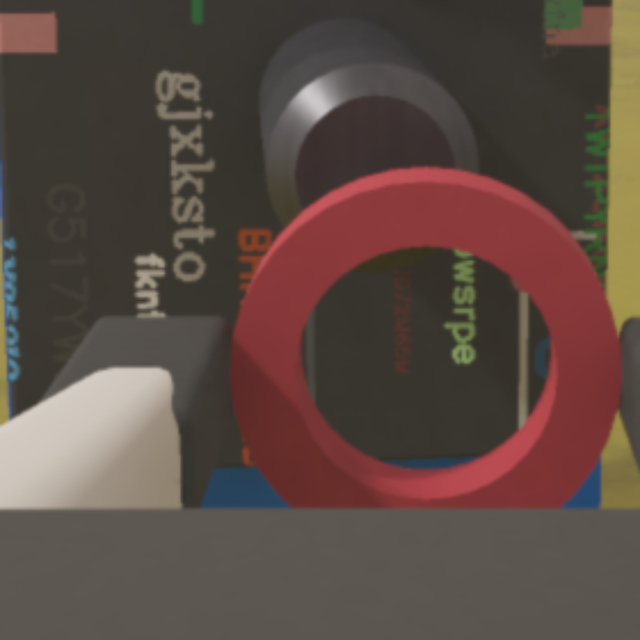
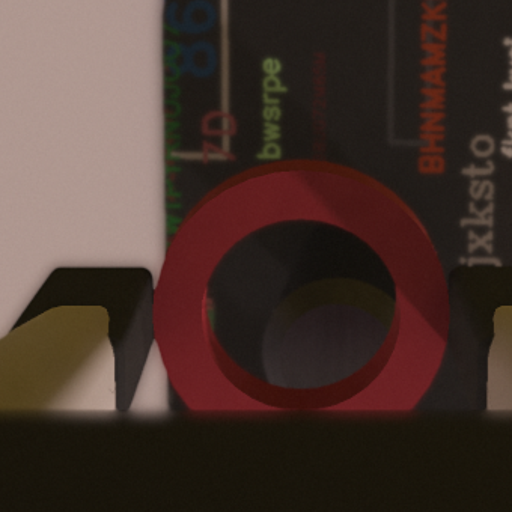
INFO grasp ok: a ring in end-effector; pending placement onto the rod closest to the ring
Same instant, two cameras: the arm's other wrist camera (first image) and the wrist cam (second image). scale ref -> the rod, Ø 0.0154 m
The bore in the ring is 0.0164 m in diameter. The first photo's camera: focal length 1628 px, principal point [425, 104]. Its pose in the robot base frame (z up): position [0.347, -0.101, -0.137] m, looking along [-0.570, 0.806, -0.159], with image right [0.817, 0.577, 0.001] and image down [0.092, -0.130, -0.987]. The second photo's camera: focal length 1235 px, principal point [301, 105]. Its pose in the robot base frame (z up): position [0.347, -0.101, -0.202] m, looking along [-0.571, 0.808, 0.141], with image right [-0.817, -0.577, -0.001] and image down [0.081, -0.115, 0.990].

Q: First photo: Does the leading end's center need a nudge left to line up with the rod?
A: yes
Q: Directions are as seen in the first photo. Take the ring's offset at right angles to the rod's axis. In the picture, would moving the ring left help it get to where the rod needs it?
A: Yes
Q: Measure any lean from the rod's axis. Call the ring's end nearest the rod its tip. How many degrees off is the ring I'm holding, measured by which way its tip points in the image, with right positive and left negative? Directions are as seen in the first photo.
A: 7°
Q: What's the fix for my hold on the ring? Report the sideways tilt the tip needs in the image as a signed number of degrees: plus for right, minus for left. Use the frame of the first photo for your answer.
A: -7°
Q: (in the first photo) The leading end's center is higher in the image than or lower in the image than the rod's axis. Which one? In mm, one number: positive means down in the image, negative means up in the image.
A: 9.6
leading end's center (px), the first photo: [425, 350]
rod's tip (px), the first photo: [375, 174]
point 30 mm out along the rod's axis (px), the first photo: [424, 288]
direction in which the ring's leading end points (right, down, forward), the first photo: [0.00, -0.15, 0.99]
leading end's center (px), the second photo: [301, 298]
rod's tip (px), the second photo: [338, 361]
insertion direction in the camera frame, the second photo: [0.12, -0.14, 0.98]
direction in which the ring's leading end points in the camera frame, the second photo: [0.00, -0.15, 0.99]
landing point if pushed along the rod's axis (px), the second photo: [314, 264]
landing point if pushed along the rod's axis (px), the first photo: [408, 303]
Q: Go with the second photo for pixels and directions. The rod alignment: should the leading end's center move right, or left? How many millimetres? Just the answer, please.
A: 5.0 mm right
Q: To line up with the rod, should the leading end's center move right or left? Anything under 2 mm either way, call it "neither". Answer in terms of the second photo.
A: right
